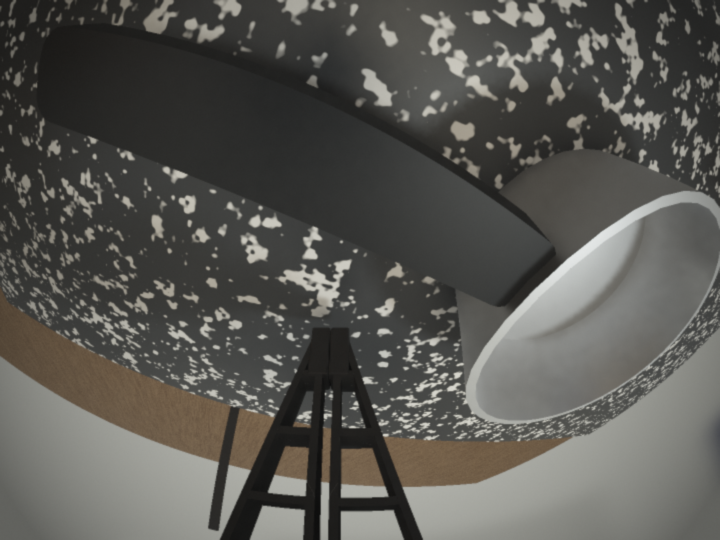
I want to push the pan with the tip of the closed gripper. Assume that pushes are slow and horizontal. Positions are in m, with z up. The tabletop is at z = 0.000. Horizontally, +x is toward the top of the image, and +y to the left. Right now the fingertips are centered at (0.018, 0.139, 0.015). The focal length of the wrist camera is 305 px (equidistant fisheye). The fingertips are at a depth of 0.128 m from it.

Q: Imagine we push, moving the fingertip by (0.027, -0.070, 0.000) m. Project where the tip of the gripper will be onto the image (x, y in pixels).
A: (505, 286)

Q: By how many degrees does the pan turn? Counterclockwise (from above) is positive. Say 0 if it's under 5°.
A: 0

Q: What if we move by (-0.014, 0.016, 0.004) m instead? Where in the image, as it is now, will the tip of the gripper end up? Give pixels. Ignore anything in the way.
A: (298, 362)

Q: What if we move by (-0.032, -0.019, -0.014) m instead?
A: (371, 353)
